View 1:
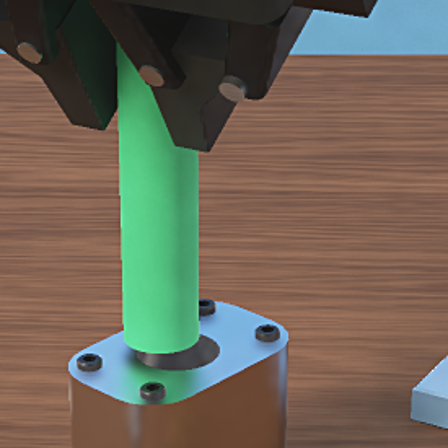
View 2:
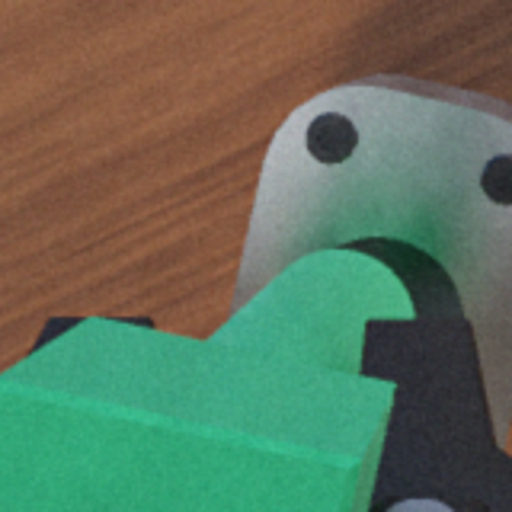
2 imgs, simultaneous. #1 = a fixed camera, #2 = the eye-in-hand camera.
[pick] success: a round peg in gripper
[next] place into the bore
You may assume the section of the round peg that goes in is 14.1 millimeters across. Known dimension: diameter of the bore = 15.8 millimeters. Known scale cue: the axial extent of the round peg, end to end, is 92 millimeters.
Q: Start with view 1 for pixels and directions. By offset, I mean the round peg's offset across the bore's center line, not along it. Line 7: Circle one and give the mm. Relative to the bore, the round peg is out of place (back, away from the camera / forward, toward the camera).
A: Back, away from the camera, 2 mm
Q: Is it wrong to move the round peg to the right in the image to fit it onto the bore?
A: No
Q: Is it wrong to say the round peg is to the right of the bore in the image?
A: Yes
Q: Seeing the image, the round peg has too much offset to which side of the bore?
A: The left
